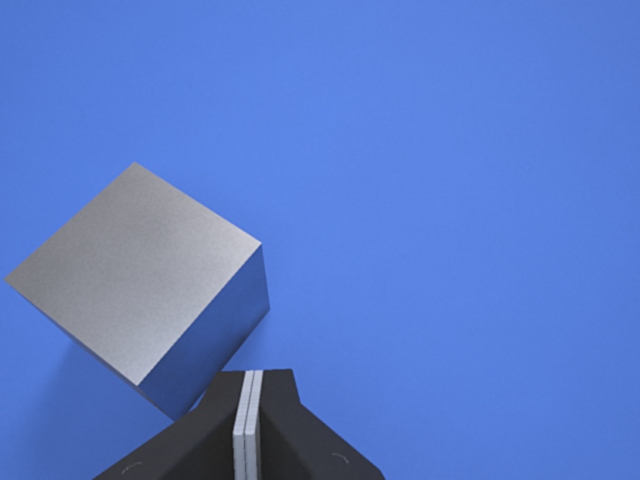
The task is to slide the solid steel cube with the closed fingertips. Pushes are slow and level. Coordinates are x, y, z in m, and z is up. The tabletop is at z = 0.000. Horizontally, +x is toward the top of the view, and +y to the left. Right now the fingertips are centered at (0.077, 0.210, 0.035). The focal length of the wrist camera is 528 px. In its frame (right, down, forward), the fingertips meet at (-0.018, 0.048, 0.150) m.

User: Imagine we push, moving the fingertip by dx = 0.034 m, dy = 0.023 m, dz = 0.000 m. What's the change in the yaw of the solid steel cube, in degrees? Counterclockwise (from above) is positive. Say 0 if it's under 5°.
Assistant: 10

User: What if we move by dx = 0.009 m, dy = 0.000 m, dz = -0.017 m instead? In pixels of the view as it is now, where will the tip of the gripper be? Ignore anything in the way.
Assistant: (261, 392)

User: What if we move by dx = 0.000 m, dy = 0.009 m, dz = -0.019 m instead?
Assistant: (232, 422)

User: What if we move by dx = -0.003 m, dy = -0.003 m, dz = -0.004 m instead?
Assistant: (268, 422)

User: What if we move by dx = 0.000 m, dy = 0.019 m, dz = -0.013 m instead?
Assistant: (196, 418)

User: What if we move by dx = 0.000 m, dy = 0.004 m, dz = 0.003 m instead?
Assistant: (239, 407)

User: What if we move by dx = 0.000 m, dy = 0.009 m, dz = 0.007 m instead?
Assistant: (222, 403)
